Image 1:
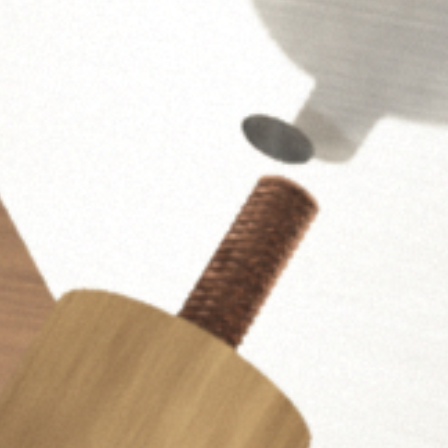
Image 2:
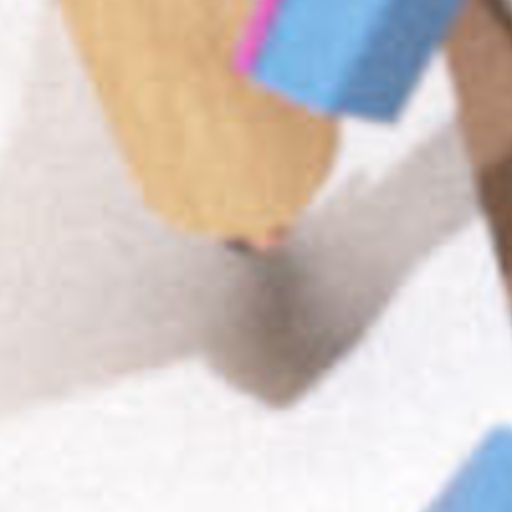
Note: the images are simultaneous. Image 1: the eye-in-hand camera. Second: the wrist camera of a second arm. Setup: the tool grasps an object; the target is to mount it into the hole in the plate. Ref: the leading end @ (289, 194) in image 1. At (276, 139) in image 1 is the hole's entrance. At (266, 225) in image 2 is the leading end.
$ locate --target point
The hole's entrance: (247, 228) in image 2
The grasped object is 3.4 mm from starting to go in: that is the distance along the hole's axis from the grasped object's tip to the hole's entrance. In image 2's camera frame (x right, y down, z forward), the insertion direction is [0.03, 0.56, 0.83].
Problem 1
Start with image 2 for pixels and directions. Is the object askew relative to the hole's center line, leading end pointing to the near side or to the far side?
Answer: Far side

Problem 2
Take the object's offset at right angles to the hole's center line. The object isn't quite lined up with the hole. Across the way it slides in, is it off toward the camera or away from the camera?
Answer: toward

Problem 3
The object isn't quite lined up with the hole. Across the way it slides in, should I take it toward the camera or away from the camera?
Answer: away

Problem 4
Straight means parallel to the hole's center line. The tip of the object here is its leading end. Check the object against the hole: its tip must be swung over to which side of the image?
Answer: Left

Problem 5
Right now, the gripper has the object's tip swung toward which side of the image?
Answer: Right
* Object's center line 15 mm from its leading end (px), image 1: (201, 341)
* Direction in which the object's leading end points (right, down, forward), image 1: [0.52, -0.79, 0.32]
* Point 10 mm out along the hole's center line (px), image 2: (236, 180)
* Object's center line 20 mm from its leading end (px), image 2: (231, 134)
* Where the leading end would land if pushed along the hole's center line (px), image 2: (269, 241)
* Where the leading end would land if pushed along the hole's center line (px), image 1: (306, 162)

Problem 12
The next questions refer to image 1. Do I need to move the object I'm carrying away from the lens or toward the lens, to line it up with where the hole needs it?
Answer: I need to move it toward the lens.

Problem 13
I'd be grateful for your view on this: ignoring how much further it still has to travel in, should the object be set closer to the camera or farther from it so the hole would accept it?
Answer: closer
